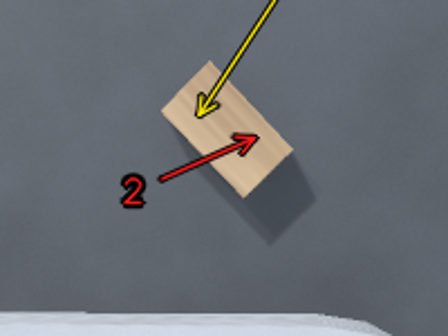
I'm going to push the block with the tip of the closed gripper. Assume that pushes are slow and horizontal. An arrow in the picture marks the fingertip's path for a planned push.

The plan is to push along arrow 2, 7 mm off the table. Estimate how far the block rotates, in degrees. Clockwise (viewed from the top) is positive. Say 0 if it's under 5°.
-45
